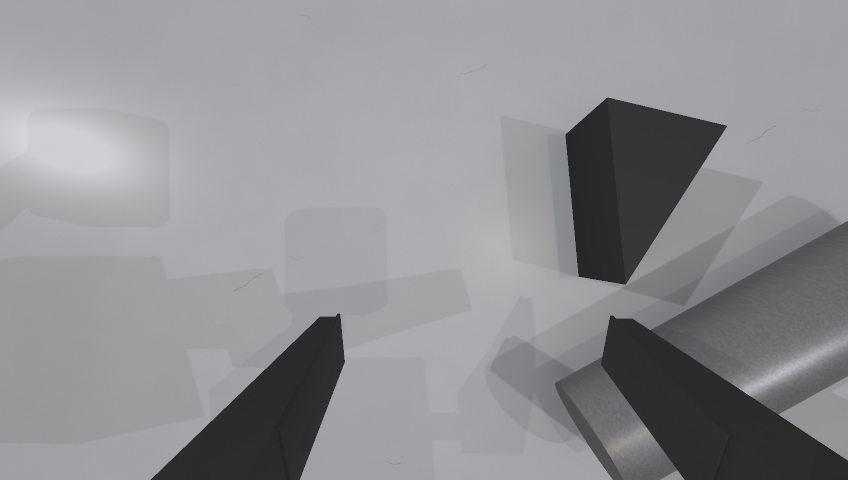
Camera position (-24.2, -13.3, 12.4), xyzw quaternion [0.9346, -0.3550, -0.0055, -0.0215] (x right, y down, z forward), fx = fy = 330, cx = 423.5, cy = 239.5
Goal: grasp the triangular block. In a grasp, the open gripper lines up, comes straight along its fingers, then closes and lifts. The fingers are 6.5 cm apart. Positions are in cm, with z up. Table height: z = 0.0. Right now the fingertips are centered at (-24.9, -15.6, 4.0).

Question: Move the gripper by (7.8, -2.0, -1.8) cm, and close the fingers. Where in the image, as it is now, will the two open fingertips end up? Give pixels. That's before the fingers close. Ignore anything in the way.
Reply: (594, 201) and (814, 200)

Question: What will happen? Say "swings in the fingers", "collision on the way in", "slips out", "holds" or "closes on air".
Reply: holds

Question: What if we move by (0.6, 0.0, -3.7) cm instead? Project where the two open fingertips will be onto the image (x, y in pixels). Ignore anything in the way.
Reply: (382, 300) and (563, 301)

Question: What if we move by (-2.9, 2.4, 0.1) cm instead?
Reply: (192, 344) and (451, 346)

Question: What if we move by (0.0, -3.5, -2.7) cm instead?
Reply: (435, 399) and (637, 402)
